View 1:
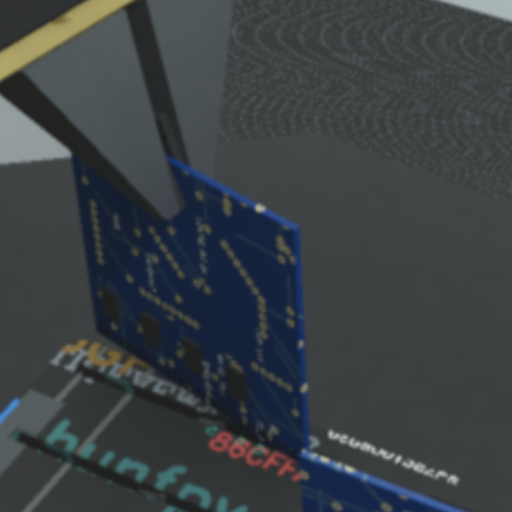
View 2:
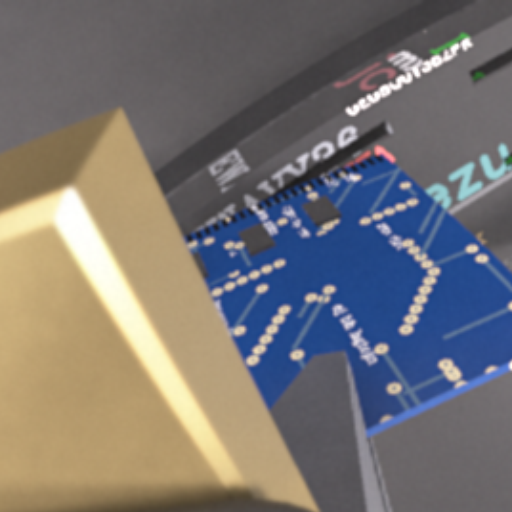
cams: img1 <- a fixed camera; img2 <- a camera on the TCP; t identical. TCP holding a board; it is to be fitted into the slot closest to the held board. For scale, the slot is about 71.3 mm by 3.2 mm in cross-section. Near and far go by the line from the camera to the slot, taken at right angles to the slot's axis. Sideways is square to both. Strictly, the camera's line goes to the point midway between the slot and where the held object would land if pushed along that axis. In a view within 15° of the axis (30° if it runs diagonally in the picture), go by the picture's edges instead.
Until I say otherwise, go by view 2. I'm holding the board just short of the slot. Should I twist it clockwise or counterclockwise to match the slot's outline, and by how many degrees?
Counterclockwise, 13 degrees.

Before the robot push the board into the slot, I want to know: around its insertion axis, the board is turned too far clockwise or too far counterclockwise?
Too far clockwise

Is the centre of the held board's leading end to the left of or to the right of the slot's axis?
Left

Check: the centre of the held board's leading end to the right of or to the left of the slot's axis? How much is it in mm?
Left, 2.9 mm

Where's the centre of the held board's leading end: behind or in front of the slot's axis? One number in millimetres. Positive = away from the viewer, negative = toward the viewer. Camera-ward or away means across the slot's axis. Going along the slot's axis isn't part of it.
-3.3

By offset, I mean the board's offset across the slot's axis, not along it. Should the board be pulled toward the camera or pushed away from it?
pushed

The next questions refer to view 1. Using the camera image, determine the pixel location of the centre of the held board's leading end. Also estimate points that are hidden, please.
[198, 395]

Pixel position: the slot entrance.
[199, 413]

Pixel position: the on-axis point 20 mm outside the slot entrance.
[192, 351]

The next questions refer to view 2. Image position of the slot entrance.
[252, 217]

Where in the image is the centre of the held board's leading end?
[235, 215]

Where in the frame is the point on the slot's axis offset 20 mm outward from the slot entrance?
[277, 260]

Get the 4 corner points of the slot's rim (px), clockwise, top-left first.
[120, 307], [384, 122], [390, 133], [129, 315]

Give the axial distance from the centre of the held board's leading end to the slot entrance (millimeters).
1.8 mm

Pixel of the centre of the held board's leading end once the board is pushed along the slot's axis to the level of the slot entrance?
[234, 212]

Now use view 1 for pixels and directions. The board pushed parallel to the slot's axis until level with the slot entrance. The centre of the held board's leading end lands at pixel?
[198, 400]
